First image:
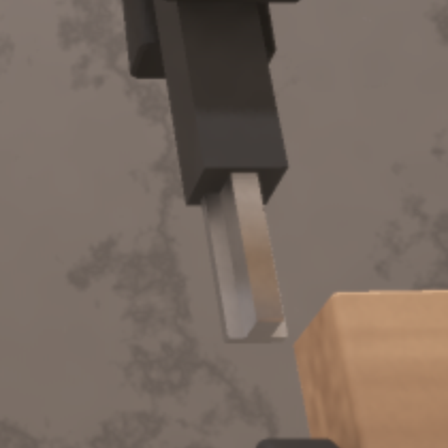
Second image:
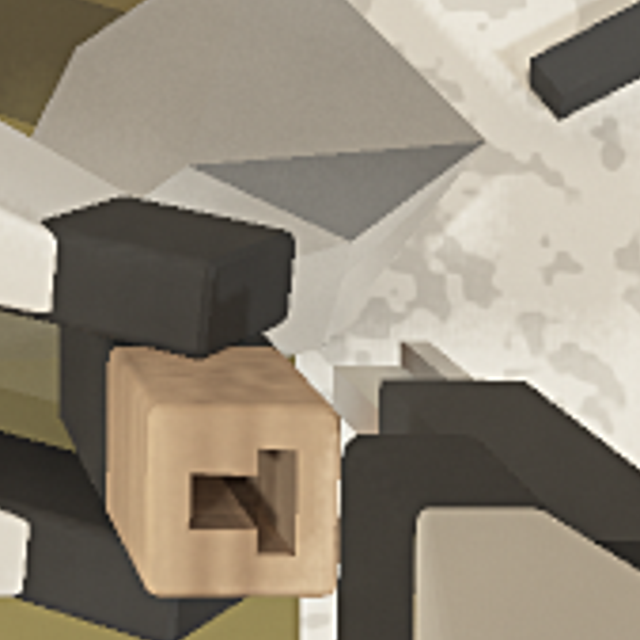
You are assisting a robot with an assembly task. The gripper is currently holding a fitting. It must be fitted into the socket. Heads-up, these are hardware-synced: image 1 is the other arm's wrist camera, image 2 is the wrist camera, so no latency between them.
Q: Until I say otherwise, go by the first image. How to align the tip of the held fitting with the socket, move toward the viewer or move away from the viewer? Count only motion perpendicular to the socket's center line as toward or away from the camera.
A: toward

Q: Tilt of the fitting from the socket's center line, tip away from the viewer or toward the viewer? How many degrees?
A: 0.0°
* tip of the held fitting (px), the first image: [262, 332]
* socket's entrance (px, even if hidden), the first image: [375, 317]
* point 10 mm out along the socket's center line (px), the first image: [354, 220]
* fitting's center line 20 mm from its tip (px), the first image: [230, 153]
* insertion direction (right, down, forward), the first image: [0.05, 0.88, -0.48]
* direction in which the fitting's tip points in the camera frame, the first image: [0.05, 0.88, -0.48]
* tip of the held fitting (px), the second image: [378, 386]
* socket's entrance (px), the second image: [244, 503]
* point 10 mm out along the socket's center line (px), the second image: [277, 550]
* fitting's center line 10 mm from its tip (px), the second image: [421, 427]
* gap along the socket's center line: 2.0 mm
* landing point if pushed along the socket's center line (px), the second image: [370, 378]
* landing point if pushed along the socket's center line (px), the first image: [265, 351]
